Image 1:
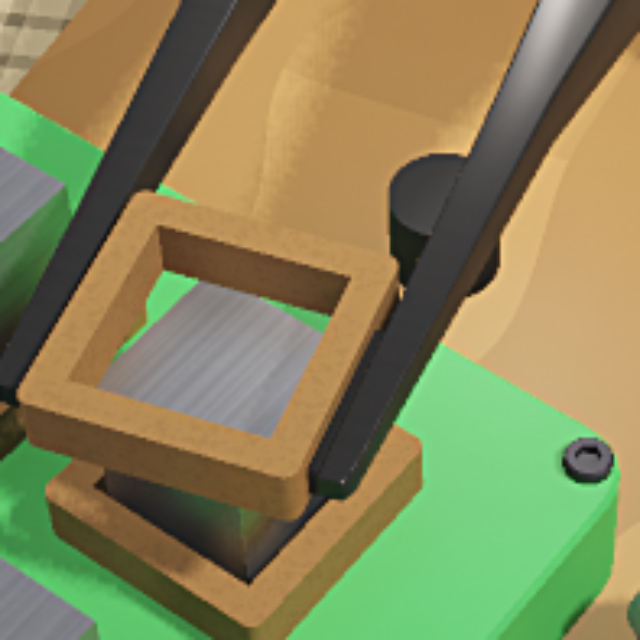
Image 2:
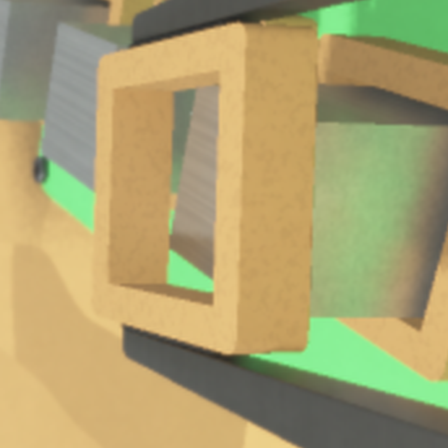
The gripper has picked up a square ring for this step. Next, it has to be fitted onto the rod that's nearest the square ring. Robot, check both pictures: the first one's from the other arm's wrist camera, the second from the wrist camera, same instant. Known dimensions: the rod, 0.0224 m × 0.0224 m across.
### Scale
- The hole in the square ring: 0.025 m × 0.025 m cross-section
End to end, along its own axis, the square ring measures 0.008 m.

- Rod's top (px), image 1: [222, 369]
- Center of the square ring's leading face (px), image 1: [217, 373]
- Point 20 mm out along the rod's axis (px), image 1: [209, 257]
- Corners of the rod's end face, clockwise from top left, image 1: [87, 386], [211, 269], [356, 353], [235, 477]
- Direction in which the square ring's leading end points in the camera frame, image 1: [-0.01, 0.65, 0.76]
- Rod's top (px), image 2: [228, 191]
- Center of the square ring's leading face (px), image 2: [224, 188]
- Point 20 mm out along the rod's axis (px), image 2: [69, 188]
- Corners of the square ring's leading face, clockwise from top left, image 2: [157, 59], [320, 24], [310, 355], [150, 314]
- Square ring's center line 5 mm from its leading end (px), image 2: [185, 187]
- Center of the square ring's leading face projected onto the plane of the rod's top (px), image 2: [225, 188]
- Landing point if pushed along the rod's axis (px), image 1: [217, 374]
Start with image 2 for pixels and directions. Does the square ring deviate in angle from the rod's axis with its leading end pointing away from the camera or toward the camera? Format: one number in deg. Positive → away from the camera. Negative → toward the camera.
0
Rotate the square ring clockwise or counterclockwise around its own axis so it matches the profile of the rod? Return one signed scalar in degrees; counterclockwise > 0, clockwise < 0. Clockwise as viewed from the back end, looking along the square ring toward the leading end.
-17
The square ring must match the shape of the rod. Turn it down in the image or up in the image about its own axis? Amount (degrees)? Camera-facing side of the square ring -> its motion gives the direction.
Down, 17°
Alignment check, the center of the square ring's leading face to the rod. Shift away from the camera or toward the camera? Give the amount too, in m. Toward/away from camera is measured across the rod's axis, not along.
Toward, 0.0008 m
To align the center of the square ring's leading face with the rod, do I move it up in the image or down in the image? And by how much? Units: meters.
Down, 0.0003 m
